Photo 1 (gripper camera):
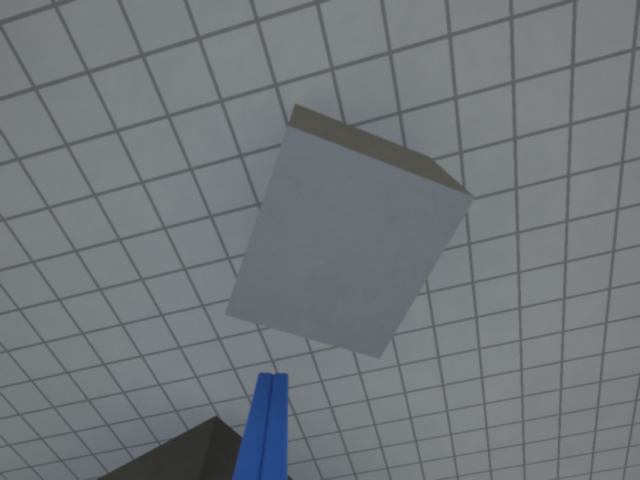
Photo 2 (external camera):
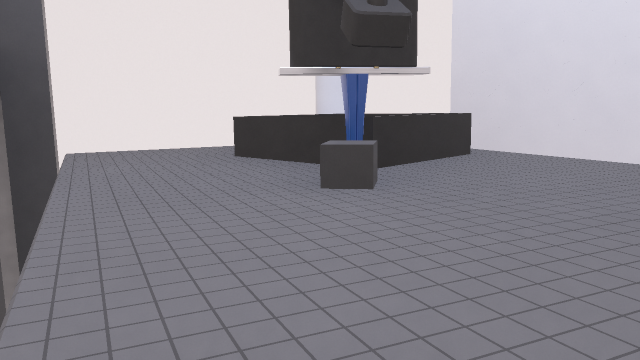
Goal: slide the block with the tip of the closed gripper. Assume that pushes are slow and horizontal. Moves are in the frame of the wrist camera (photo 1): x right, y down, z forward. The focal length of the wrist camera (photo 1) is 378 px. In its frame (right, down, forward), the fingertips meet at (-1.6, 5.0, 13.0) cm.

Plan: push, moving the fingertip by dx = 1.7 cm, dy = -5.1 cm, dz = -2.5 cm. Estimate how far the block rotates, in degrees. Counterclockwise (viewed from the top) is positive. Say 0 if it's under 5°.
0

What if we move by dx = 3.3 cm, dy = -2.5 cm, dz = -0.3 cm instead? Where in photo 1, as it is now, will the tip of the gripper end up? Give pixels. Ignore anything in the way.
(370, 315)
